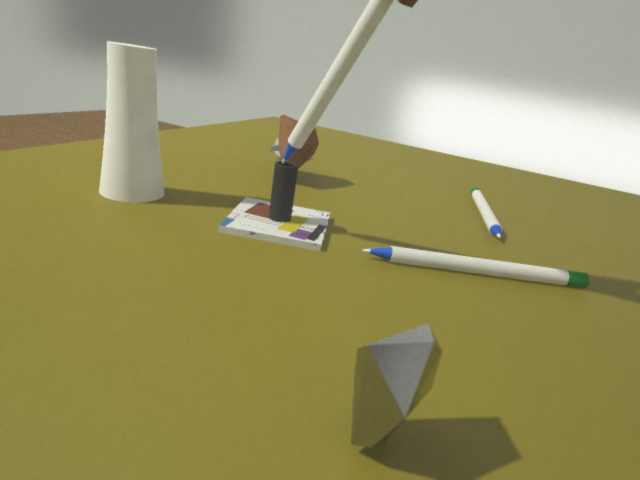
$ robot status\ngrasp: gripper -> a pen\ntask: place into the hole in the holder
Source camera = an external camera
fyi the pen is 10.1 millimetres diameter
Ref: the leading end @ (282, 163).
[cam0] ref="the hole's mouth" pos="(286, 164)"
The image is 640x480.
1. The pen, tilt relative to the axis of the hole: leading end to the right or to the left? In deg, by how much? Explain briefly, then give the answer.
Leading end at (282, 163)
50 mm back along its center line: (319, 102)
If it were straight, that would be at (292, 84)
The difference has a component of 28.9 px to the right
At about 1.66 px/mm, that's 28.9 / 1.66 = 17.4 mm
Its back end leans asin(17.4 / 50) = 20° that way, so its leading end points to the left
Answer: 20° left
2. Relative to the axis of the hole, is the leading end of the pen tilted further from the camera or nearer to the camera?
further
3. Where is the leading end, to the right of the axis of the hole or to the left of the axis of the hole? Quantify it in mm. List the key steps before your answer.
Leading end at (282, 163), hole at (286, 164)
Gap along the axis ≈ 0.4 mm
Pushed straight in, it lands at (282, 164)
Its miss has a component of 4.4 px to the left
Scale that way ≈ 1.52 px/mm
Offset = 4.4 / 1.52 = 2.9 mm
Answer: 2.9 mm left
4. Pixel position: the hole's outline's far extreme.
(287, 162)
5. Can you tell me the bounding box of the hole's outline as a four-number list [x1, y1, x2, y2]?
[278, 161, 295, 166]
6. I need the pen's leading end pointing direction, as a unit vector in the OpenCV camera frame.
[-0.49, 0.62, 0.61]
